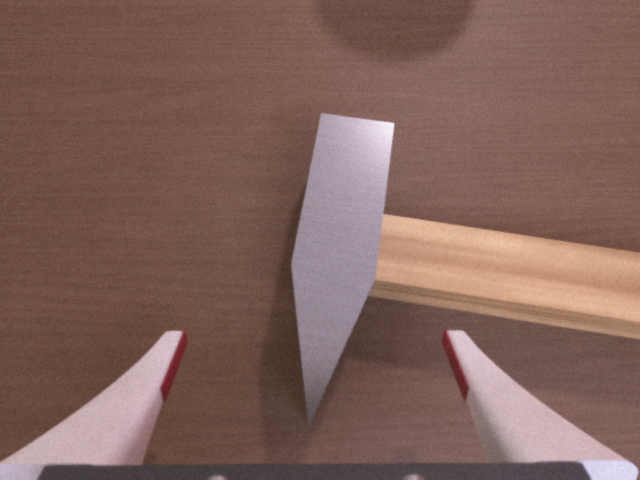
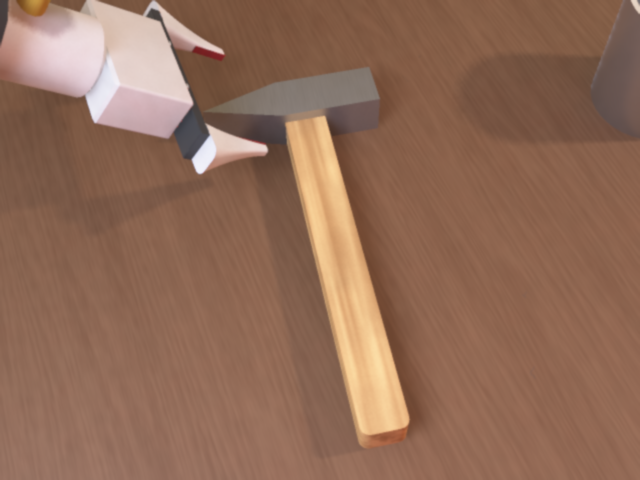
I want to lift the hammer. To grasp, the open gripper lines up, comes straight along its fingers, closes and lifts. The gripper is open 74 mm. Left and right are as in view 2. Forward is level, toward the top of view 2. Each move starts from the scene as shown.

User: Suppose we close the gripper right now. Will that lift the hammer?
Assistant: No

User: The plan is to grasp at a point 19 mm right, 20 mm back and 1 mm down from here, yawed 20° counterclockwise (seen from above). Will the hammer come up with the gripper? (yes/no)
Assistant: no

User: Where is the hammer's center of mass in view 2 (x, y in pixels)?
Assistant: (310, 124)
